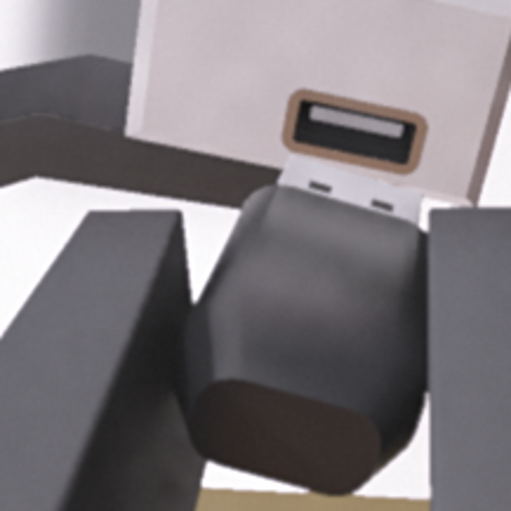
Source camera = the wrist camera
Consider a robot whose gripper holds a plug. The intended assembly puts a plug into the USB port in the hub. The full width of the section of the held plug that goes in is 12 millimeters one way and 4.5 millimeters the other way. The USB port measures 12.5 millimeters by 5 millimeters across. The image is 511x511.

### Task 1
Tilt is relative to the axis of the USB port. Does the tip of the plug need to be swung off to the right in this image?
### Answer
No.
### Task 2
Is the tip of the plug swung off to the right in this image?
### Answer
Yes.
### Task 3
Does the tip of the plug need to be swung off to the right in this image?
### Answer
No.
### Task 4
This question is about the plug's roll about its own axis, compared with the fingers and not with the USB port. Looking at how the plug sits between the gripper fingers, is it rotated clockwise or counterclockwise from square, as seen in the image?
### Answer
Clockwise
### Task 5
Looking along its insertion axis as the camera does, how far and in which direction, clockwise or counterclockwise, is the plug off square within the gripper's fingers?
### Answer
It's 17° clockwise off square in the fingers.
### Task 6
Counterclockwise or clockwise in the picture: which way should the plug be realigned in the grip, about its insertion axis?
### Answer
counterclockwise
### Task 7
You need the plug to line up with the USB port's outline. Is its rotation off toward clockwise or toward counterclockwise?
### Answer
It's off toward clockwise.
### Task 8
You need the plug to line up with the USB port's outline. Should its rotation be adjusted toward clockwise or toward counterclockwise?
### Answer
It should be adjusted toward counterclockwise.
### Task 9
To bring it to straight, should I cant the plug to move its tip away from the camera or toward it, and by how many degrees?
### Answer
Tip toward the camera, 5°
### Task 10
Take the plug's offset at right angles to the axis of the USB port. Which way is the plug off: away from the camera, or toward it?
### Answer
toward
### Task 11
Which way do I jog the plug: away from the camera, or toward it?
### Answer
away
